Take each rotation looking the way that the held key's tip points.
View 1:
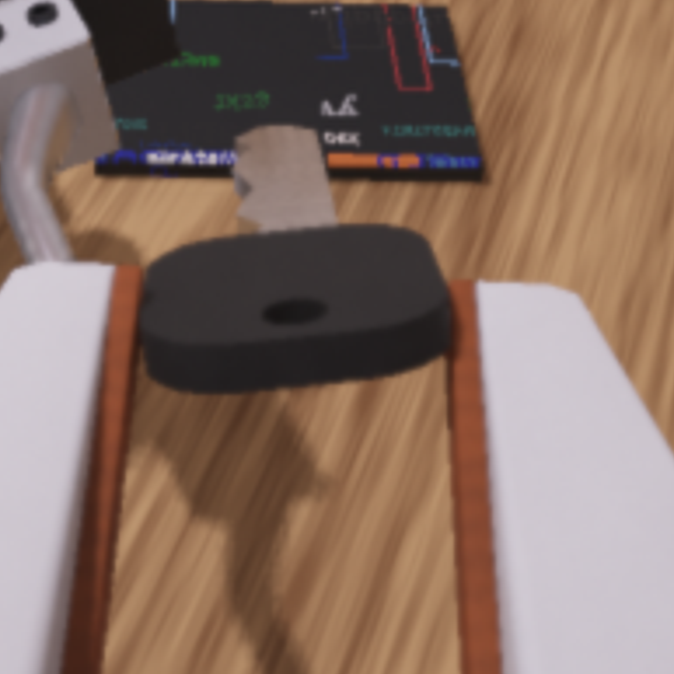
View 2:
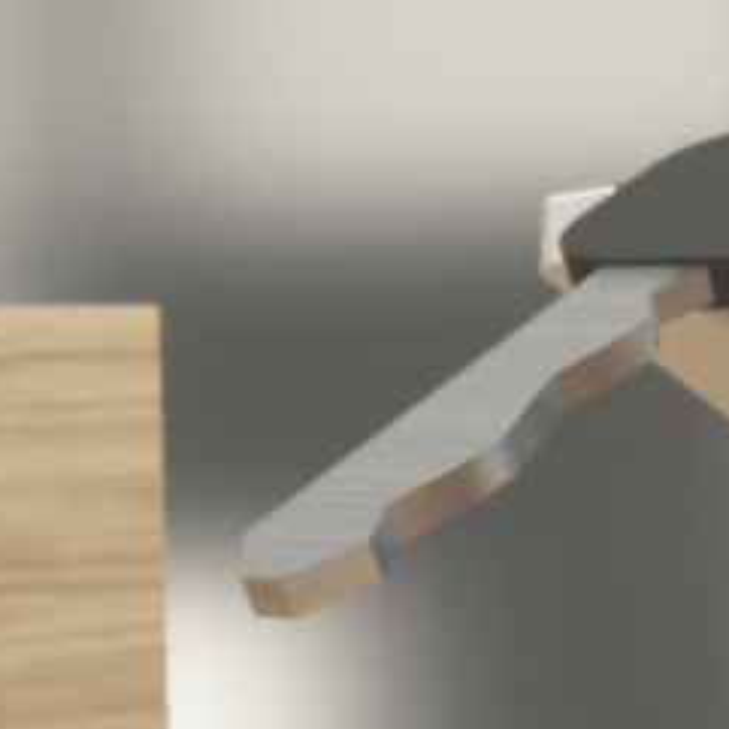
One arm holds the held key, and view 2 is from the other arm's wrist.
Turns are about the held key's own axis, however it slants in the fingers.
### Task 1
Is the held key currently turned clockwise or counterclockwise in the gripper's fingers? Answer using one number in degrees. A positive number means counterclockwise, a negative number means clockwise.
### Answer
7
